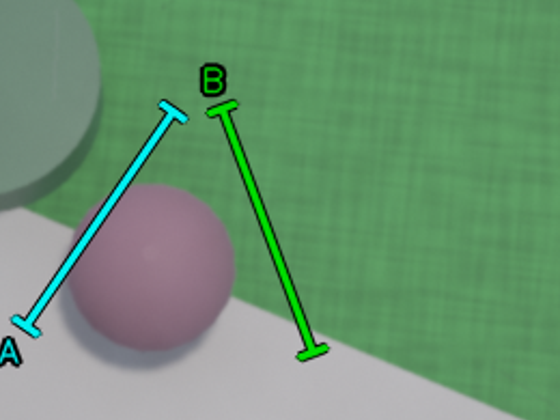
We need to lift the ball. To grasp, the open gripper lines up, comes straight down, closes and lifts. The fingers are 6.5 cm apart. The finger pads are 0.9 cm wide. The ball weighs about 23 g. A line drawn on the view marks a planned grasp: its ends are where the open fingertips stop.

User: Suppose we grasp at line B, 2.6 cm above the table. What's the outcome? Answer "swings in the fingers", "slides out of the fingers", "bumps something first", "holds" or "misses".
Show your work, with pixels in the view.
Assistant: Open fingertips: (222, 108) and (312, 352)
Way in: clear.
Between the pads: nothing. They close 0.5 cm to the side of it.
Answer: misses
